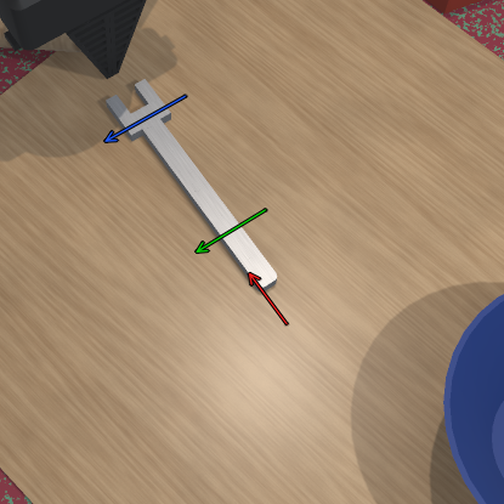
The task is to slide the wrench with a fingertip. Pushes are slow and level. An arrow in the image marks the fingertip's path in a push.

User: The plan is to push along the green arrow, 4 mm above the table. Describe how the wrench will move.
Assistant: It slides, and turns clockwise by about 20° (seen from above).
